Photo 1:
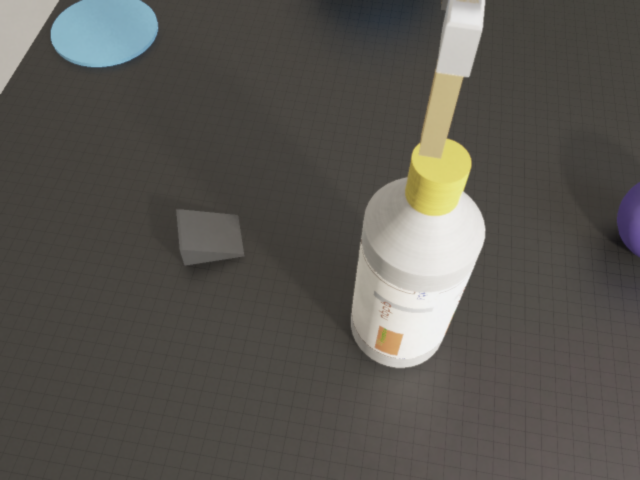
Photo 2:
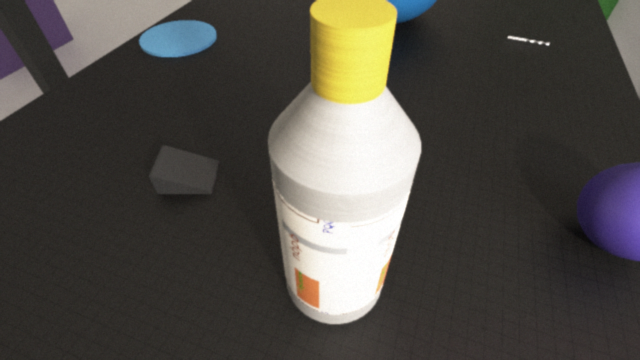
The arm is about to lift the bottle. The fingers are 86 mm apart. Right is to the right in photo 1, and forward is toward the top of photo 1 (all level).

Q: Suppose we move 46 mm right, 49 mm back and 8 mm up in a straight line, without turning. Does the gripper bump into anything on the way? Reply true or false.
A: false
